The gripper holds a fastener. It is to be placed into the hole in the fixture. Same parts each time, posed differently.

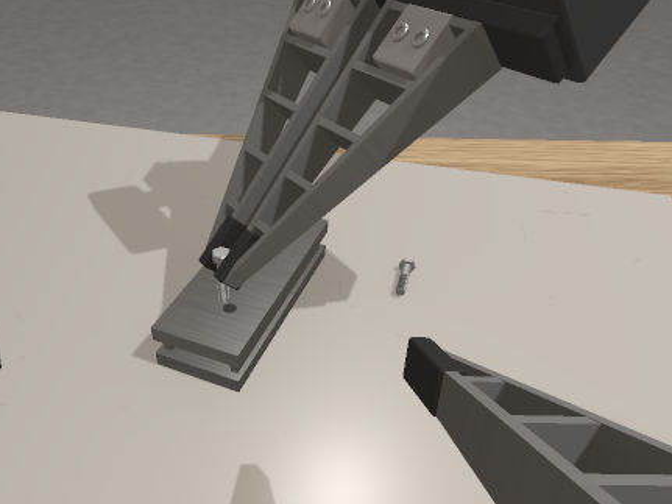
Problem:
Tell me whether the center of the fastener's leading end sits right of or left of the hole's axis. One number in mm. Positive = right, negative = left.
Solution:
-2.0
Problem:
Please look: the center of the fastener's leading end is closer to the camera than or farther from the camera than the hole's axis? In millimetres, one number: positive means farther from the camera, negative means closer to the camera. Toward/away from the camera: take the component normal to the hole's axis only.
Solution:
3.6
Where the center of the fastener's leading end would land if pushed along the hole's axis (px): (223, 302)

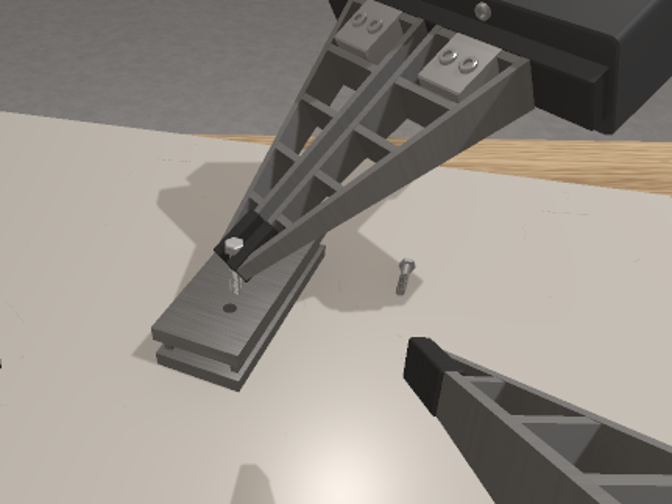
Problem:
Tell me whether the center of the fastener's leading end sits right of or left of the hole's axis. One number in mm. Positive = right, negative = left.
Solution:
2.5
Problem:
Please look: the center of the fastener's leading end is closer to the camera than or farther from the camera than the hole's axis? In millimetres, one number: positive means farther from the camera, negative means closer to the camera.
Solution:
1.4
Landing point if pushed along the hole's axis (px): (236, 305)

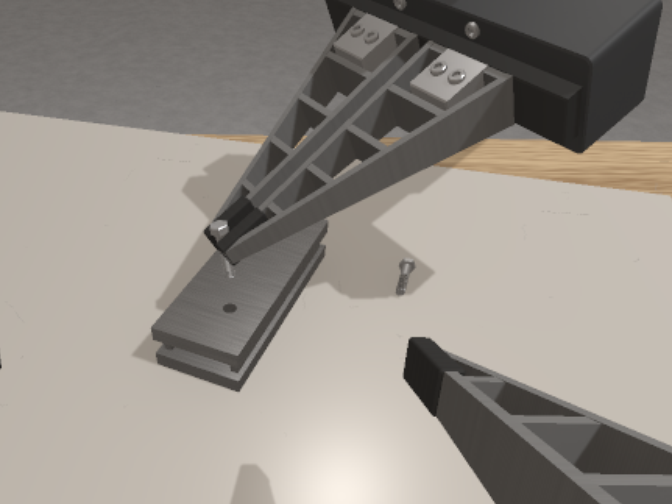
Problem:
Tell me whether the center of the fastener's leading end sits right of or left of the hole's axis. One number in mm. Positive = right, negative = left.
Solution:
0.8
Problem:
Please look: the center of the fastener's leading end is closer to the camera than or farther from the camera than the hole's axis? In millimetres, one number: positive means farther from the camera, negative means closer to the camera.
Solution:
10.1
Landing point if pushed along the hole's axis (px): (231, 290)

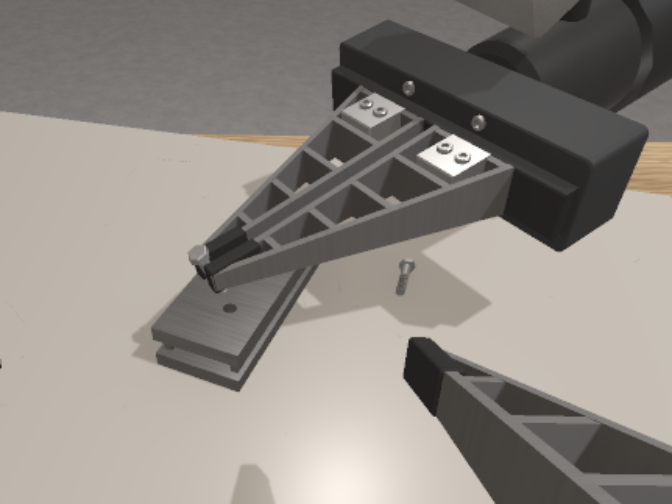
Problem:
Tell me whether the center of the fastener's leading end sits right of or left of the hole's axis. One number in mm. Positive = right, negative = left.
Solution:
-2.1
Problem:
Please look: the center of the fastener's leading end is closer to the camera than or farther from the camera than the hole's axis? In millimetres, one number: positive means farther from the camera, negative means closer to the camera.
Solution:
-3.5
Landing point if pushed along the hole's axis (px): (224, 314)

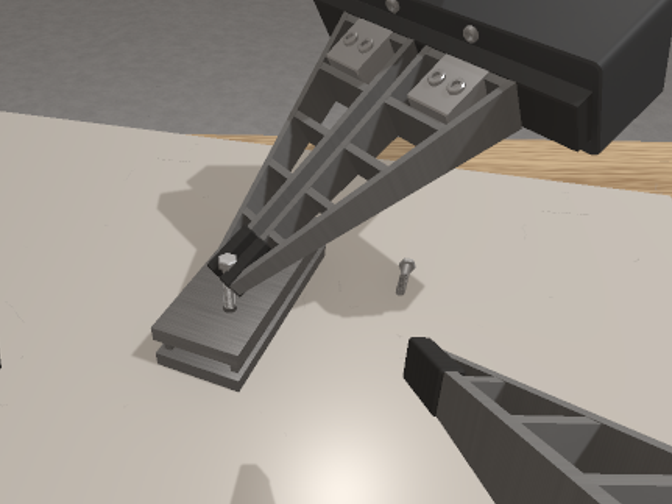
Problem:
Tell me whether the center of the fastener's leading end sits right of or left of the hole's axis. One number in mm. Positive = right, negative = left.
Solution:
0.0
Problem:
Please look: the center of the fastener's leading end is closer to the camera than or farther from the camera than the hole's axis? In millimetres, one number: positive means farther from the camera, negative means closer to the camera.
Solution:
0.0
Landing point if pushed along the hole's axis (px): (229, 308)

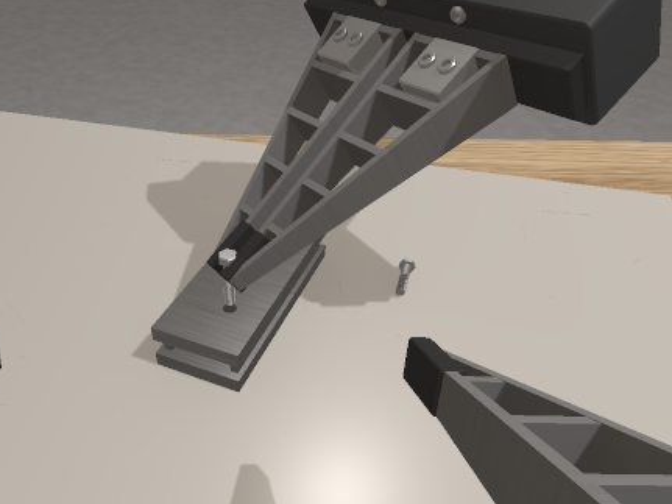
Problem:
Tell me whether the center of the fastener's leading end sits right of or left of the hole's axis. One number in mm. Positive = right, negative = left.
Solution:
0.1
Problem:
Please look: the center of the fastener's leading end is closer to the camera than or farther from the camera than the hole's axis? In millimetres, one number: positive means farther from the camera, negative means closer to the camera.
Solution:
0.1
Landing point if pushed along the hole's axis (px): (230, 308)

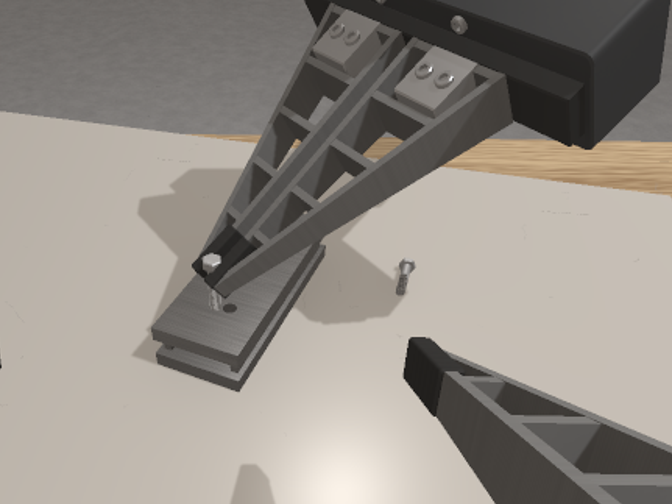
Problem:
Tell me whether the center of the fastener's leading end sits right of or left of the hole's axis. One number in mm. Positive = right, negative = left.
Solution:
-5.1
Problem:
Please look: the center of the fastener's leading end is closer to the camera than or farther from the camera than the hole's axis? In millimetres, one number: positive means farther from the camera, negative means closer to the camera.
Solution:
-3.7
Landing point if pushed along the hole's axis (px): (216, 315)

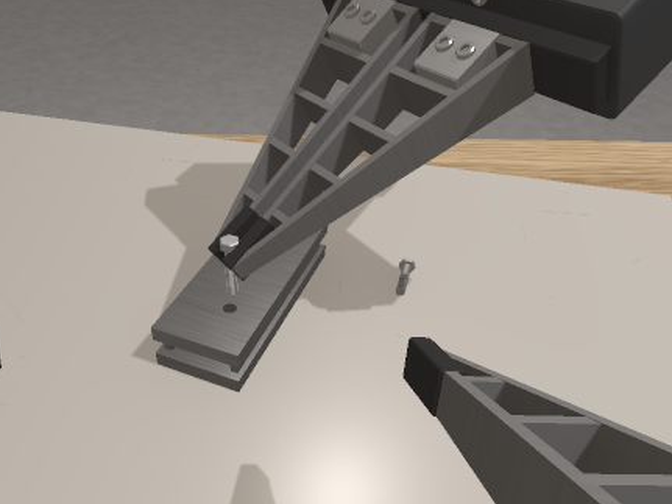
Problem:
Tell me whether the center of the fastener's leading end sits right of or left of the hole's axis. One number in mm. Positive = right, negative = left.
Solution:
1.2
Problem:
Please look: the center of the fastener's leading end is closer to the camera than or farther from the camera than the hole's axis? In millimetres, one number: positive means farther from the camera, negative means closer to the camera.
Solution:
-2.7
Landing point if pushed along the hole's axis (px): (233, 313)
